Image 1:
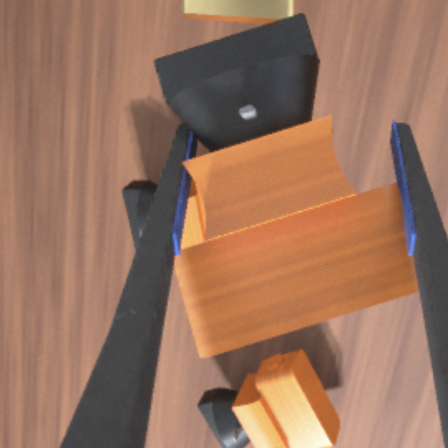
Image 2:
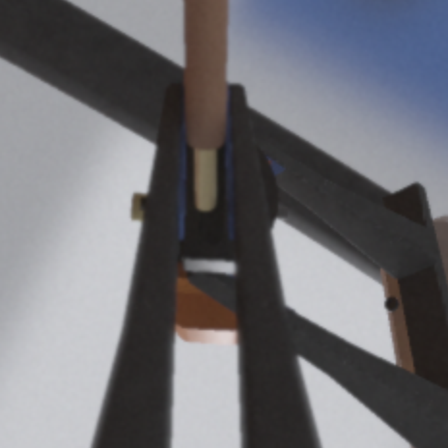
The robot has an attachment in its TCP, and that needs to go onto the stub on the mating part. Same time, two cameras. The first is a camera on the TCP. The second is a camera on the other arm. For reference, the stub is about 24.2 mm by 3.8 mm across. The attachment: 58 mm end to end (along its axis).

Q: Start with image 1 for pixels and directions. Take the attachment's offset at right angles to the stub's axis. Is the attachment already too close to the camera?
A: Yes
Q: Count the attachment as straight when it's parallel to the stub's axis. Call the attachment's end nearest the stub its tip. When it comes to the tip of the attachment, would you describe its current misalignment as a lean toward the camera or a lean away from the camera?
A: Away
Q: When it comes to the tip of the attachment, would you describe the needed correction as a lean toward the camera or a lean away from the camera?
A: Toward
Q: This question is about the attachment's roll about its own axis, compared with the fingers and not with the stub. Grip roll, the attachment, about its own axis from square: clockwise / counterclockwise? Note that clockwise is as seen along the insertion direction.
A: counterclockwise
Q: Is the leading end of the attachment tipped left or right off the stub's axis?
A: left
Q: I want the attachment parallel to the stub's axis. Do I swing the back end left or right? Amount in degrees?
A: 20.8° left
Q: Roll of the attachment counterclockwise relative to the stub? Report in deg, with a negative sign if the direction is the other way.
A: +3.6
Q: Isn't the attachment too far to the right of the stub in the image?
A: No
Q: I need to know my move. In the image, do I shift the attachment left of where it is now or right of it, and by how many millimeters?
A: Right of it, 0.7 mm
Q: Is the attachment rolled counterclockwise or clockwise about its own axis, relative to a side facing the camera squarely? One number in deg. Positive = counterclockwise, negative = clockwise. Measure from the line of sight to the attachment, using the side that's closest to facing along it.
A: +3.6
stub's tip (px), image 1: (237, 19)
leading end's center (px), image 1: (232, 43)
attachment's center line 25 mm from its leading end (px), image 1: (267, 158)
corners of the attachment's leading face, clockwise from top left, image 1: (152, 59), (304, 11), (306, 28), (166, 72)
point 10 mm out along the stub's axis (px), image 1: (234, 65)
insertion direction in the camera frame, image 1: [0.07, -0.99, 0.12]
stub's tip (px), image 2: (205, 162)
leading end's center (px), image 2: (214, 183)
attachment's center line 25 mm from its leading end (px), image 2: (214, 219)
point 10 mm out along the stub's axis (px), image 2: (205, 194)
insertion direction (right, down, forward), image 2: [0.00, -0.74, -0.68]
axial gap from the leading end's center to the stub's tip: 5.8 mm
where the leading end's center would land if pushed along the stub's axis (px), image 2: (214, 164)
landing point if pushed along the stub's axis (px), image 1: (234, 16)
